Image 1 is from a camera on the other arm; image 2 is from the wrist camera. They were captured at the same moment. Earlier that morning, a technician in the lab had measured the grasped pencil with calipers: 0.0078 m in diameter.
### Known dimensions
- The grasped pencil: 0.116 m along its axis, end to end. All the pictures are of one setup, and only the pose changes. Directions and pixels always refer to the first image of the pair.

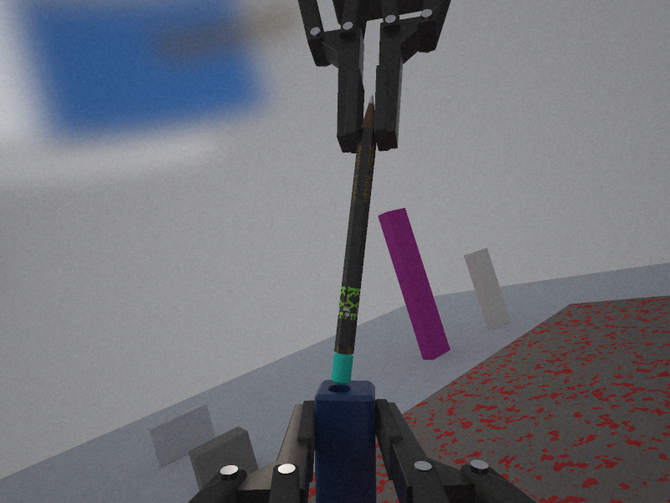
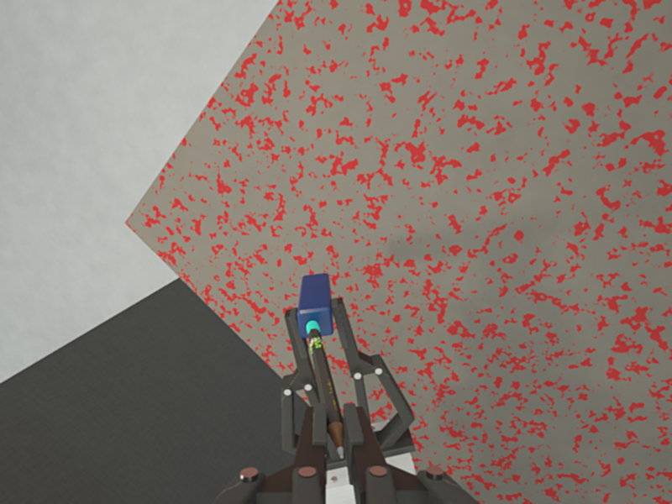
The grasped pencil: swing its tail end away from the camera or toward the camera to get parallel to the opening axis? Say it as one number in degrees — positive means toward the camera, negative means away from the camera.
2
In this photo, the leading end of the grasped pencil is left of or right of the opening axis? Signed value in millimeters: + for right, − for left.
0.3

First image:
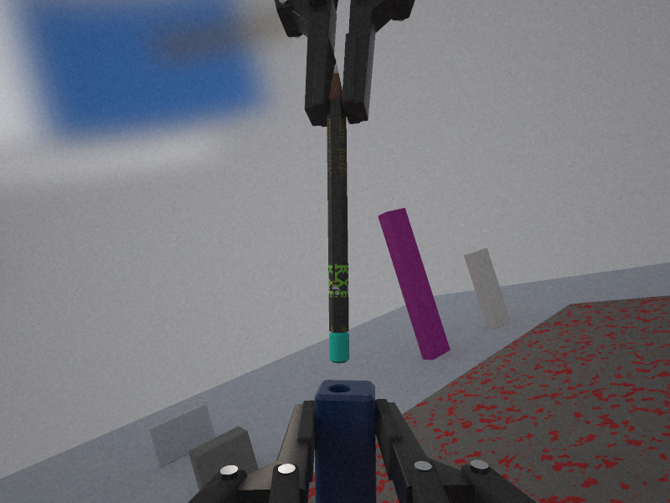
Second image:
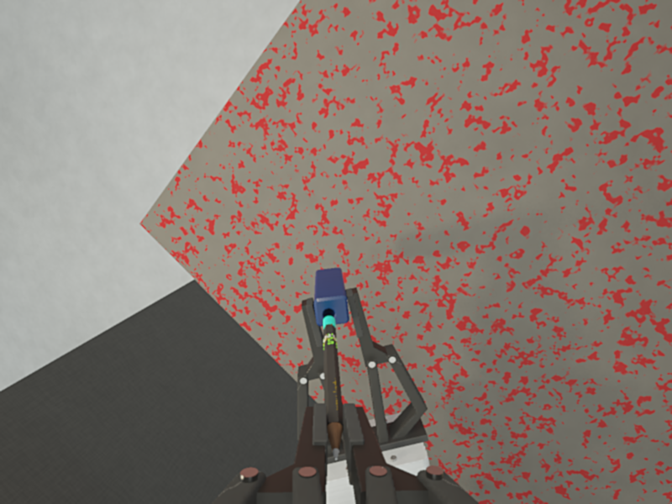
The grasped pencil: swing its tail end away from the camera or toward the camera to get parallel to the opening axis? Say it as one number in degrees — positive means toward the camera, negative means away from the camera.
0
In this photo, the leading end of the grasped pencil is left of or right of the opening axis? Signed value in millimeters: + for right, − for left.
0.0

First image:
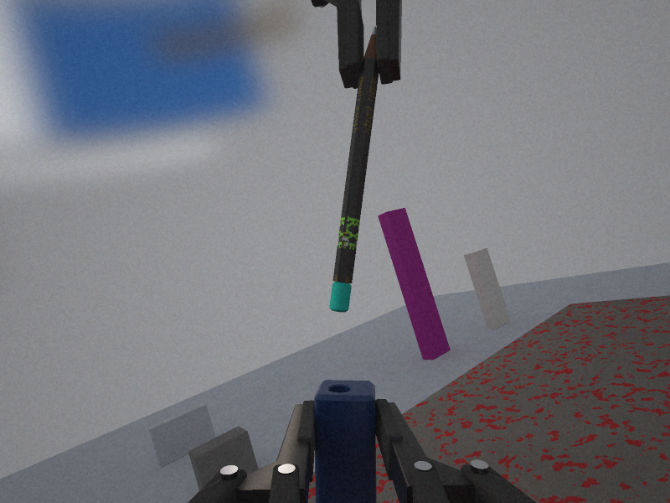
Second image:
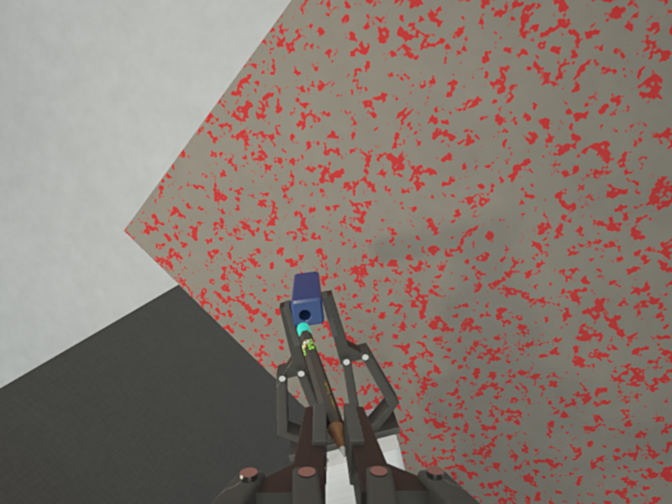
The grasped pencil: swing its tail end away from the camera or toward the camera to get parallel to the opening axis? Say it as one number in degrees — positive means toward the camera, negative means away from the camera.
0
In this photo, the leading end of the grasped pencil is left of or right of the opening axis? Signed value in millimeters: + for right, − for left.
-0.1
